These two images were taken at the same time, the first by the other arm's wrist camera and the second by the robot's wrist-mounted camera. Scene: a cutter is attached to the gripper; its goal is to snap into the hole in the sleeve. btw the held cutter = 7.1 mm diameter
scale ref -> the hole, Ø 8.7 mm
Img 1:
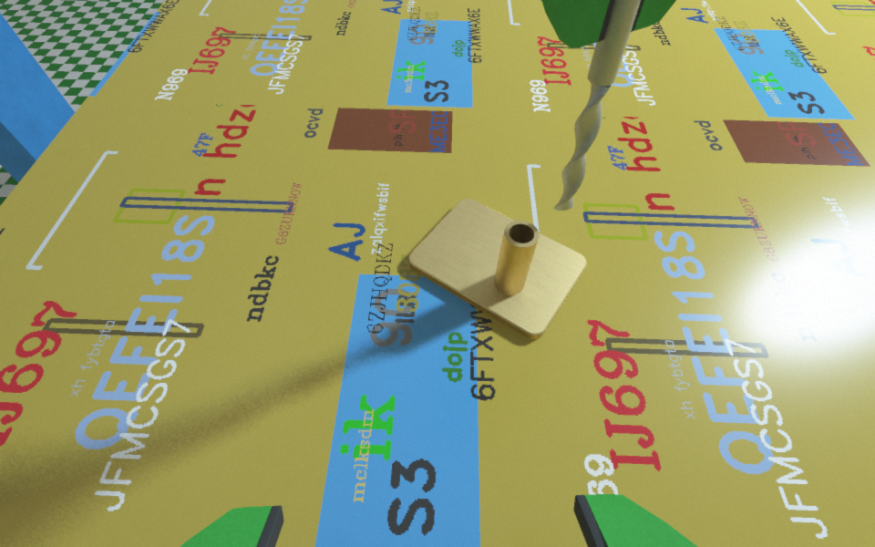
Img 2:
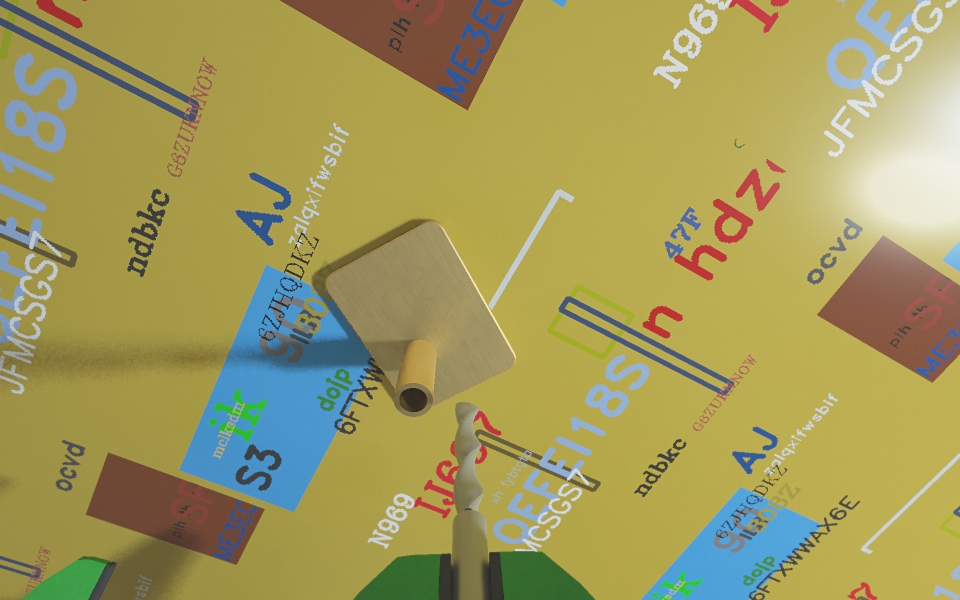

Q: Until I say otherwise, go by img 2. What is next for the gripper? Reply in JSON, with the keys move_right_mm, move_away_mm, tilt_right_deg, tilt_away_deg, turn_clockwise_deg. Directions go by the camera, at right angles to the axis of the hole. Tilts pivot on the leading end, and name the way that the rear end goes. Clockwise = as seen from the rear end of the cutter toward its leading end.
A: {"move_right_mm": -16.3, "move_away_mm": 1.5, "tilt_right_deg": 1, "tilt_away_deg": 2, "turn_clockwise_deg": 0}
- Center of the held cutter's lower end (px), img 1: (563, 207)
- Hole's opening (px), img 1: (521, 233)
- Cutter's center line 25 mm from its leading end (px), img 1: (581, 147)
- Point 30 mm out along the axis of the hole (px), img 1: (538, 166)
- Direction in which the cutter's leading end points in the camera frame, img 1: [0.01, 0.59, 0.80]
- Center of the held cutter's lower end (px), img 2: (467, 407)
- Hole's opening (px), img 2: (413, 400)
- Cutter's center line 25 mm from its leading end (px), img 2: (468, 459)
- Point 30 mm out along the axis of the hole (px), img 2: (403, 465)
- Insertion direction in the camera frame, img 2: [-0.05, -0.36, 0.93]
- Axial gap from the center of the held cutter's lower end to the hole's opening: 0.0050 m
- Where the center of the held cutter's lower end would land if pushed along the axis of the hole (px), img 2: (466, 397)
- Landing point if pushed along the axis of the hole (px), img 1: (560, 216)
